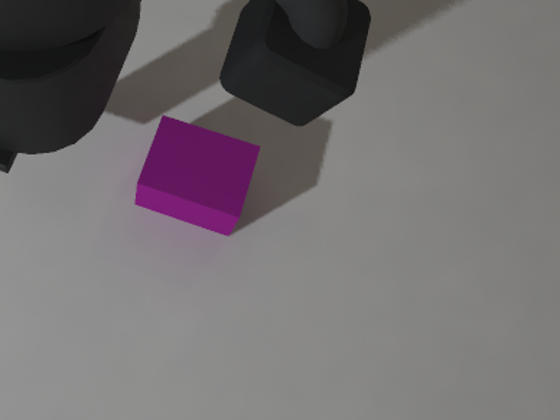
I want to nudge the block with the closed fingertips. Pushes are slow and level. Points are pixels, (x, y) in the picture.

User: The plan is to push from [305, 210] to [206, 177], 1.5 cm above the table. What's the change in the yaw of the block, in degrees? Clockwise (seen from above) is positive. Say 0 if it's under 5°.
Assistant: 0
